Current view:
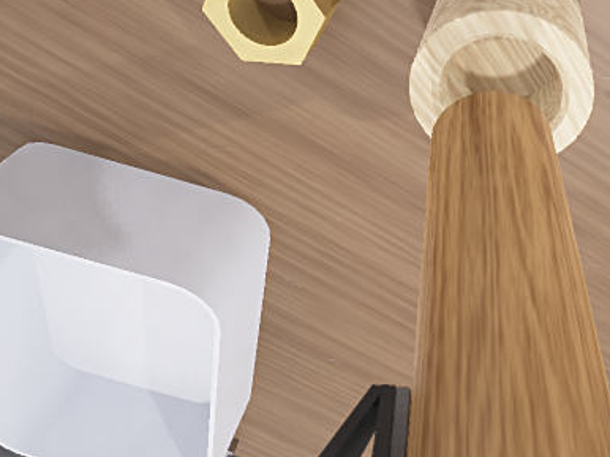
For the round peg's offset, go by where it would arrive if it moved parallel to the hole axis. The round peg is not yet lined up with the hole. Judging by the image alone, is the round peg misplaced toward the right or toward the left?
Toward the left
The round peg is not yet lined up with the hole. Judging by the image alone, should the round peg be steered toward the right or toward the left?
Toward the right
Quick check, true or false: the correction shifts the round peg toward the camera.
False
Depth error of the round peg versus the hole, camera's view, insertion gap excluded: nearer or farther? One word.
nearer
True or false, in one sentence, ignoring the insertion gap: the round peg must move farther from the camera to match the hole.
True, it must move farther from the camera.
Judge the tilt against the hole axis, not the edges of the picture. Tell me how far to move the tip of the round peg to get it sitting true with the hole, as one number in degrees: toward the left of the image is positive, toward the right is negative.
-6.4°
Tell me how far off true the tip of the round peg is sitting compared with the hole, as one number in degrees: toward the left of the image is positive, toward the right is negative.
6.4°
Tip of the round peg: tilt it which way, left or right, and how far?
6.4° to the right
